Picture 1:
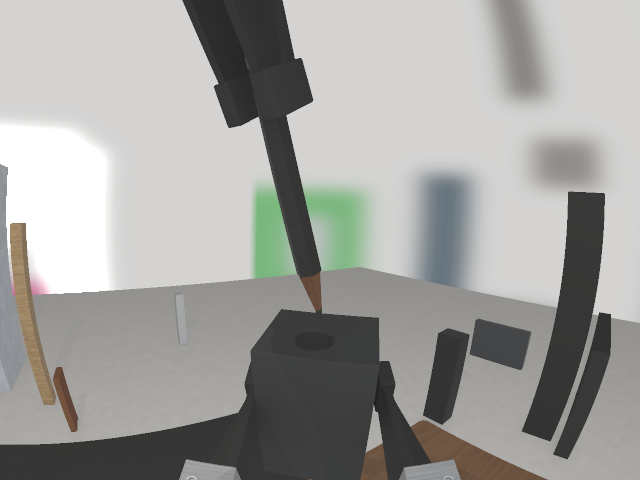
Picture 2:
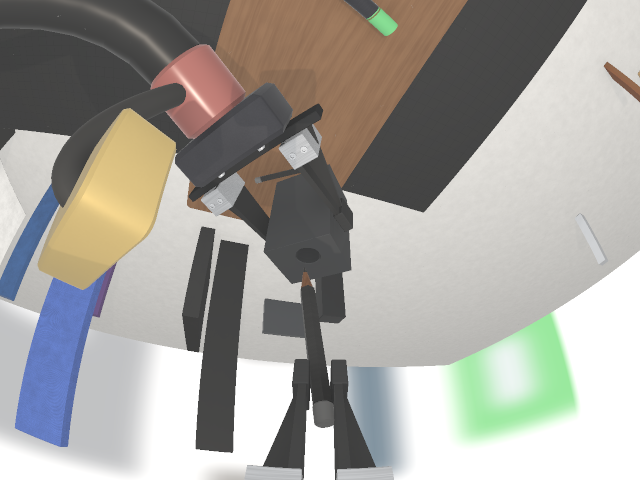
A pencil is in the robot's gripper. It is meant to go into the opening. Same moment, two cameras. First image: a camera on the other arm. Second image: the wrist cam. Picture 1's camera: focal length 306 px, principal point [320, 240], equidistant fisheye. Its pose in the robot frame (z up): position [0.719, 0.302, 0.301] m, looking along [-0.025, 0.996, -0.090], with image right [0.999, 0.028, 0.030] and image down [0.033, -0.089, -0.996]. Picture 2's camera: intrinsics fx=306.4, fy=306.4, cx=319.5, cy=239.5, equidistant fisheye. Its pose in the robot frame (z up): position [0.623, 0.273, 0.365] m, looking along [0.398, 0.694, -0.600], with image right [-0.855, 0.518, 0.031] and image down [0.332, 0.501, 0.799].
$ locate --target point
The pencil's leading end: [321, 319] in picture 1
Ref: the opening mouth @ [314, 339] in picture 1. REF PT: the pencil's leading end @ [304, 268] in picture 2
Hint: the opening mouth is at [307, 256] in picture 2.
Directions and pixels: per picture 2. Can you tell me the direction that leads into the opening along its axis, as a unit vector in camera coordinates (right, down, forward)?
[0.02, -0.75, 0.67]
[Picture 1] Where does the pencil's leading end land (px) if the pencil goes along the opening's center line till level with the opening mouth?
[320, 339]
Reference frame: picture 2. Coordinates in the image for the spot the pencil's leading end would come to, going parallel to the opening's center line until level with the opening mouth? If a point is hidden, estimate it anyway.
[305, 257]
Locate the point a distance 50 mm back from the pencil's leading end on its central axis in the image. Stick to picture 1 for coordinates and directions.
[290, 194]
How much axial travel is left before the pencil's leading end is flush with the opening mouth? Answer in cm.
0.90 cm
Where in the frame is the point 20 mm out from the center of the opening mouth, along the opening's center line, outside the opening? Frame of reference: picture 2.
[306, 280]
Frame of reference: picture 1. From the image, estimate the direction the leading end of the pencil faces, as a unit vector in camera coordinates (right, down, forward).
[0.21, 0.93, 0.29]
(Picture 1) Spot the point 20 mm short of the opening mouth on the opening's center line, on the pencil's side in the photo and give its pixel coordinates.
[315, 293]
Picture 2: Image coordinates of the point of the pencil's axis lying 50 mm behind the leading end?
[312, 327]
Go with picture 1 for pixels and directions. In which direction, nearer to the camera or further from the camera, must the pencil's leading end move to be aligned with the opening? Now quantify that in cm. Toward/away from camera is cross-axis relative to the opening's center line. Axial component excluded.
Nearer, 0.02 cm
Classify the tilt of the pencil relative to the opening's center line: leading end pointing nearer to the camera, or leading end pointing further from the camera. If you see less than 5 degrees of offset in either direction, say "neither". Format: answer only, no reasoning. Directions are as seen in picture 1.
Further
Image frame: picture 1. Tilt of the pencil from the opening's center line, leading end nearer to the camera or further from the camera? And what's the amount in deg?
Further, 6.6 degrees
